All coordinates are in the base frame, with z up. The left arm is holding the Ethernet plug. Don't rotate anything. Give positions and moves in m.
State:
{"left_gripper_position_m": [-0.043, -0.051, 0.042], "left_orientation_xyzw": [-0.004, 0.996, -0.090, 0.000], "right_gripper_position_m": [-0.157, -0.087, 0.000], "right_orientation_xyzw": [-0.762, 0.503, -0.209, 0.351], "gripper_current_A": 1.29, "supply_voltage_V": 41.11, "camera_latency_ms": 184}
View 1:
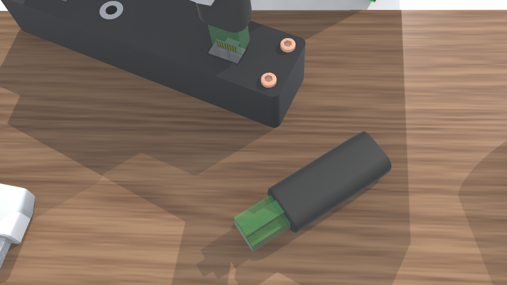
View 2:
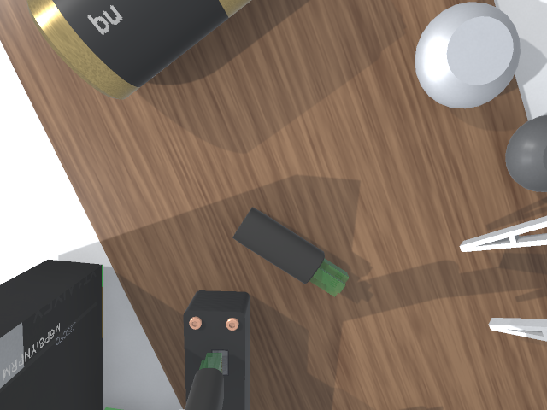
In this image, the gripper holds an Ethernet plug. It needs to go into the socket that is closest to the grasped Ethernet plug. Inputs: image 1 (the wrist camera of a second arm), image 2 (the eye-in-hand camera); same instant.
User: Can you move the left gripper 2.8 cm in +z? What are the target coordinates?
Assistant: [-0.043, -0.051, 0.070]

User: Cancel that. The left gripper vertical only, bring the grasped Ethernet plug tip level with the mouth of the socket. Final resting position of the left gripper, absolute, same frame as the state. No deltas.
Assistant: [-0.043, -0.051, 0.039]

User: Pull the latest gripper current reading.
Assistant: 1.29 A
